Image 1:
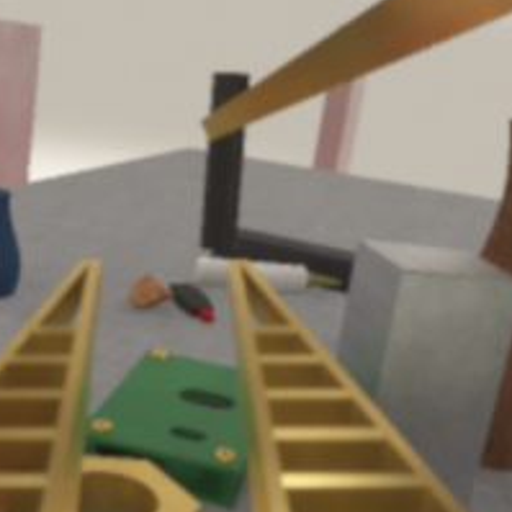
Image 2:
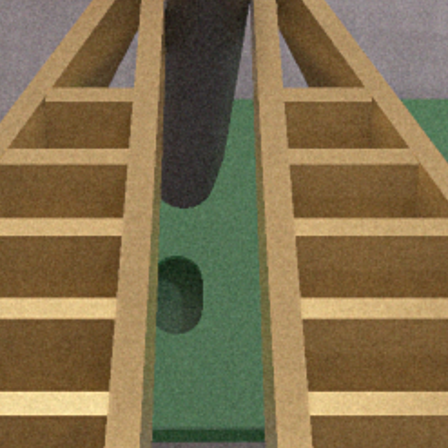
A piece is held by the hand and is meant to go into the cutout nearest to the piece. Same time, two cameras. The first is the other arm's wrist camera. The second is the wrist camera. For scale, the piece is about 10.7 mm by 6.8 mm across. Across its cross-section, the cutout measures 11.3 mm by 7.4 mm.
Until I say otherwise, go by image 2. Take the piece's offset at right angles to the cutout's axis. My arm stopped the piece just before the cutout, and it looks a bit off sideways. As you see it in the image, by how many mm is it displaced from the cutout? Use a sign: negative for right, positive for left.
-2.3 mm

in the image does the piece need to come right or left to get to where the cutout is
left

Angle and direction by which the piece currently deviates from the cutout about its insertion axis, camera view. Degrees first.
19° clockwise

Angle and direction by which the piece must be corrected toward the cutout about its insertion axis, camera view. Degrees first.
19° counterclockwise

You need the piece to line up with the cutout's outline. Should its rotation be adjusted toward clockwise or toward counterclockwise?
It should be adjusted toward counterclockwise.

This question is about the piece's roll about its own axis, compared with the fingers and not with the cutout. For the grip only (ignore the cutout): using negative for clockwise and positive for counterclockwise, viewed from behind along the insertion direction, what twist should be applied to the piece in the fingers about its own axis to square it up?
18°

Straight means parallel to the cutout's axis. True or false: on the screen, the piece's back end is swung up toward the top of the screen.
True

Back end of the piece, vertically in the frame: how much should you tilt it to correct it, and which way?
5°, down

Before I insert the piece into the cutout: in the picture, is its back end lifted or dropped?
Lifted

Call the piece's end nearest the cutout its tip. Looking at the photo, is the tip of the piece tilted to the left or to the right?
To the left.

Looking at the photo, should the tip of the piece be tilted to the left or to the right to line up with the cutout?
To the right.
